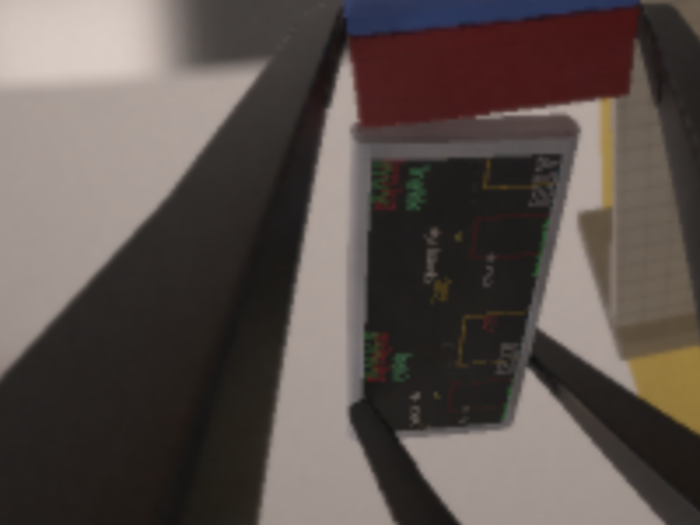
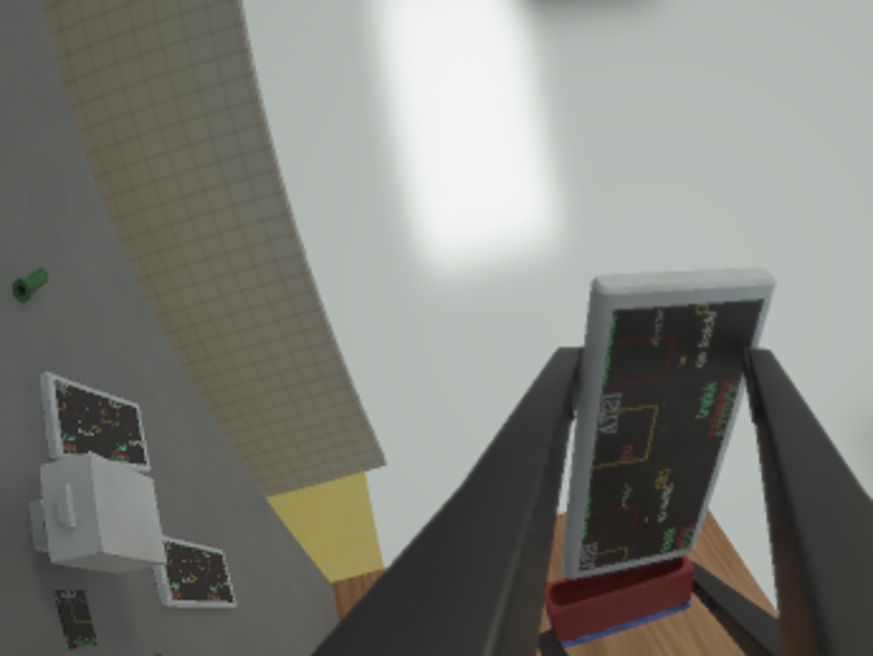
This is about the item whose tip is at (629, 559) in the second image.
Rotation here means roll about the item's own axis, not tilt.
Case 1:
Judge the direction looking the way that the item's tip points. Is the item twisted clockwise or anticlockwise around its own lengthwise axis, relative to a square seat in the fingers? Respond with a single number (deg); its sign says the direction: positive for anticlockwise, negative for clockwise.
23
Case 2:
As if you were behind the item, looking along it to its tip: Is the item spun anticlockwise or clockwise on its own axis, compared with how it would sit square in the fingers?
Anticlockwise
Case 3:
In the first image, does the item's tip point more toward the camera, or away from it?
Toward
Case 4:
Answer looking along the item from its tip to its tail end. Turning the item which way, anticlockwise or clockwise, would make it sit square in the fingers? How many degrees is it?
Anticlockwise, 23 degrees
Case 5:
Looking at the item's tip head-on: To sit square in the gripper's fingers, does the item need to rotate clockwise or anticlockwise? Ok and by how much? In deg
Anticlockwise, 23 degrees
